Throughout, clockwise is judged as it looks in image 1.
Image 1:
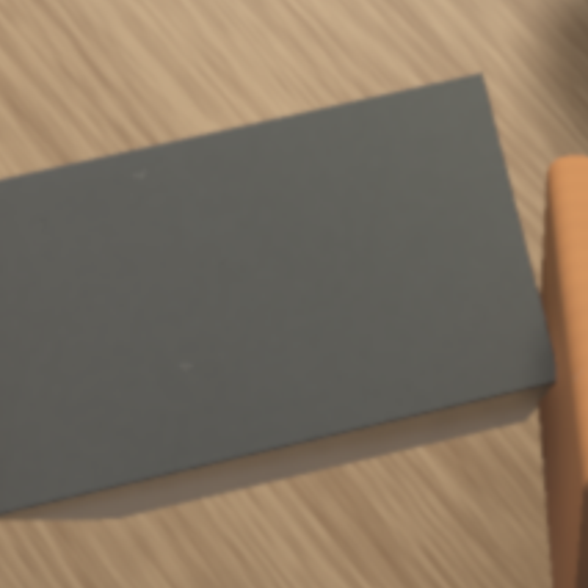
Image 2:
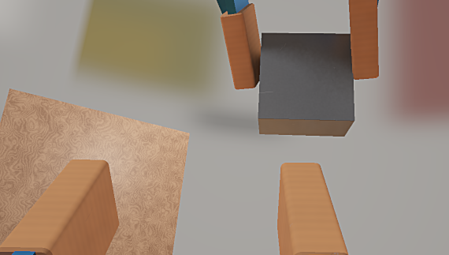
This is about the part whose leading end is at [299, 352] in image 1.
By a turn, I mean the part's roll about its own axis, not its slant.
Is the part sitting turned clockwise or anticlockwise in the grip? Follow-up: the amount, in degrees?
14° anticlockwise

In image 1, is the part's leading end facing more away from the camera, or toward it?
away

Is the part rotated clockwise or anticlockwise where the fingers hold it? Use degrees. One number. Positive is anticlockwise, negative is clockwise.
14
